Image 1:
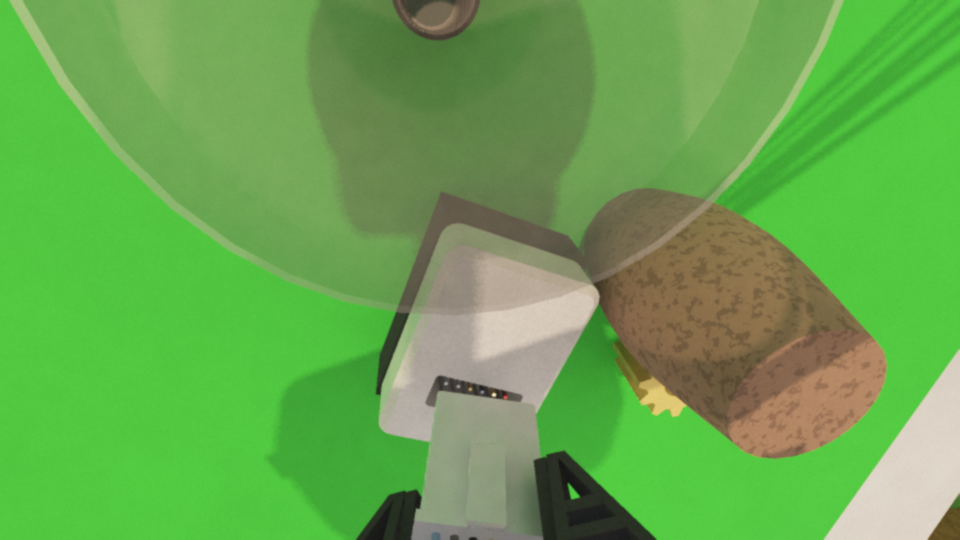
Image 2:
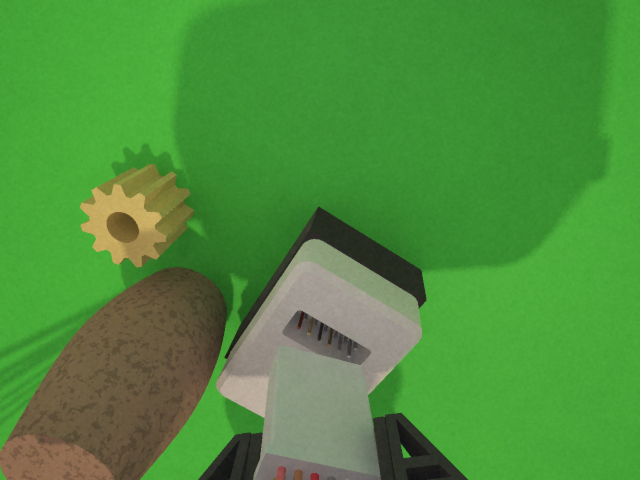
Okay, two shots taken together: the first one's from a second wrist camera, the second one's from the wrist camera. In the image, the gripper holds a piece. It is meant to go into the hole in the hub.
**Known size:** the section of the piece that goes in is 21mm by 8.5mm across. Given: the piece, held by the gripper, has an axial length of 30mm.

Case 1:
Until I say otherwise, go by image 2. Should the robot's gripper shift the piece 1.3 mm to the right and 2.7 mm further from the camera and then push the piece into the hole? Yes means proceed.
No. That move goes the wrong way. Tilt the piece's rear end 9° to the left and 2° further from the camera, pivoting on its leading end. Roll it 13° clockwise, as seen from its rear end. Shift the piece 1.3 mm to the right and 2.7 mm nearer to the camera. Then slide it straight in.

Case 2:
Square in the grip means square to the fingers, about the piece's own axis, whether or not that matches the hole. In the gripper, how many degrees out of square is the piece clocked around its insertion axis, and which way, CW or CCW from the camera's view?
29° CW

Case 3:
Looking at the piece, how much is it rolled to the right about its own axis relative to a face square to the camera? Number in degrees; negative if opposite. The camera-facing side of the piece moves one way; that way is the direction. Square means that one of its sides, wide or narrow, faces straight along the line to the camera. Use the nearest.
+20
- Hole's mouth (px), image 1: (474, 399)
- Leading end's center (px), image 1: (483, 410)
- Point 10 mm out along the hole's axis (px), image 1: (480, 432)
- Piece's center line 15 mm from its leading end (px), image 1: (482, 469)
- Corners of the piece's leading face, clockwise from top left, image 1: (438, 389), (535, 403), (527, 431), (433, 418)
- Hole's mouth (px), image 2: (326, 342)
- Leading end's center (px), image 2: (316, 368)
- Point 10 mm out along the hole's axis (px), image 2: (321, 370)
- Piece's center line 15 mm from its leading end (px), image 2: (318, 417)
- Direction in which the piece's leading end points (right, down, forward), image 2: [-0.03, -0.41, 0.91]
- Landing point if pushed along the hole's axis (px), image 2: (319, 349)
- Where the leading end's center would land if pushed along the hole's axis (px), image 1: (480, 390)

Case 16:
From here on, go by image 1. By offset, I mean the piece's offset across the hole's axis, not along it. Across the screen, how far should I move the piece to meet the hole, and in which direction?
1.6 mm to the left
